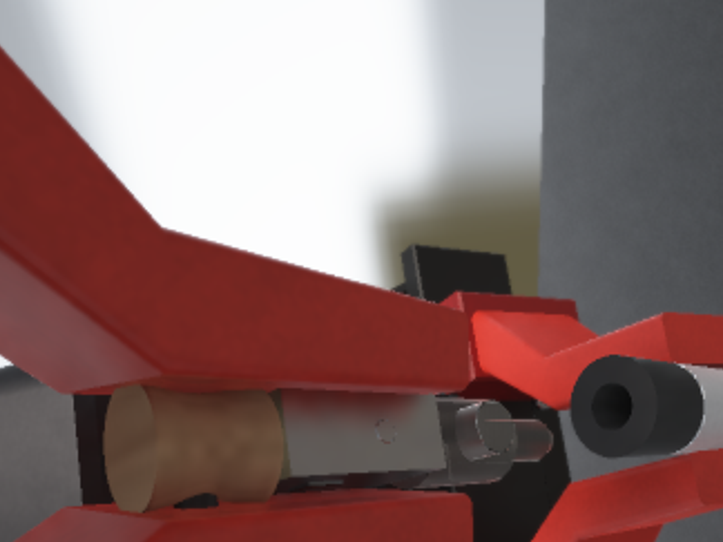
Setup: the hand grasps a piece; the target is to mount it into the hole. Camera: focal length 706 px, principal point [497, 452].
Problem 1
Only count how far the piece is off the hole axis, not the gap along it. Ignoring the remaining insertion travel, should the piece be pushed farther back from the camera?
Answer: No.
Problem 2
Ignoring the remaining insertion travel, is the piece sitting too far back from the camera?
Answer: Yes.
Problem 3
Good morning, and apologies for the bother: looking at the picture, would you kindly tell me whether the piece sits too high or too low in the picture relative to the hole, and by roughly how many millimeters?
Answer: Too low, by 4.1 mm
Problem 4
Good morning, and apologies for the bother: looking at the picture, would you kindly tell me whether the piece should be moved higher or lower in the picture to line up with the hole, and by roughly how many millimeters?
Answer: Higher, by 4.1 mm
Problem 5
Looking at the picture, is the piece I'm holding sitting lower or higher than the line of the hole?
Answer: lower
